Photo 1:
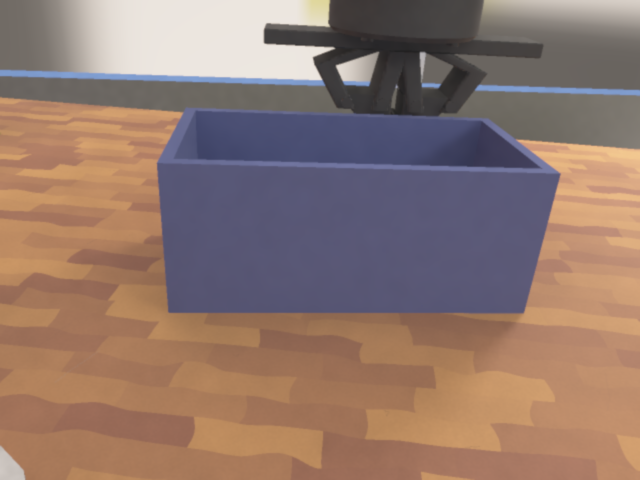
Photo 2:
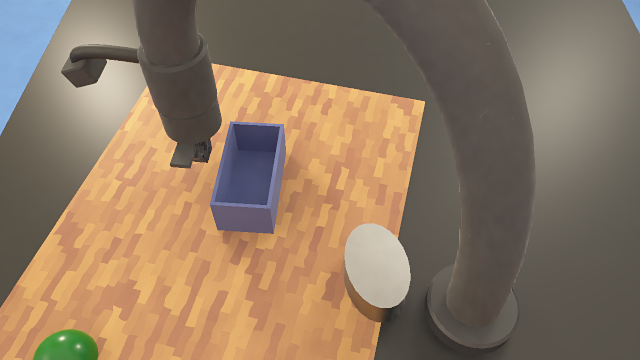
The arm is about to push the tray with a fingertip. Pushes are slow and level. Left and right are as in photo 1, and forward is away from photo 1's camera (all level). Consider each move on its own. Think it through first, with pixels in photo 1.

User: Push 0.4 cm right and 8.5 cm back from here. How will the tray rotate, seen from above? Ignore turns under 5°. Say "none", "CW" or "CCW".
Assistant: Center of mass: [344, 217]
Path: [387, 154] to [427, 235]
Looking along the push, its line passes 2.5 cm left of the center of mass.
Pushing on the left turns it clockwise.
Answer: CW

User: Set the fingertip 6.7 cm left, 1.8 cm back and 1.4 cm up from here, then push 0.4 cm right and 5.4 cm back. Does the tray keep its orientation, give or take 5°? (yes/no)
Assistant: Center of mass: [344, 217]
Path: [238, 127] to [230, 171]
Looking along the push, its line passes 4.1 cm right of the center of mass.
Pushing on the right turns it counterclockwise.
Answer: no

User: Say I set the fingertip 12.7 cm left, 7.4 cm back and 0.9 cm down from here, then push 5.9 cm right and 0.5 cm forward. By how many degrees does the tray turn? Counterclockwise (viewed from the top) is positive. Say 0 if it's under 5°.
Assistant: Center of mass: [344, 217]
Path: [47, 226] to [218, 228]
The line of the push goes through the center of mass.
That leaves almost no lever to turn it.
Answer: 0

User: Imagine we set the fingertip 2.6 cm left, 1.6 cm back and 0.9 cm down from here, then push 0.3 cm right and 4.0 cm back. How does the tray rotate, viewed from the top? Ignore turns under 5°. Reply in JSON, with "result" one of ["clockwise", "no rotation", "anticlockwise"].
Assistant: Center of mass: [344, 217]
Path: [332, 182] to [342, 220]
Looking along the push, its line passes 0.1 cm left of the center of mass.
That leaves almost no lever to turn it.
Answer: {"result": "no rotation"}
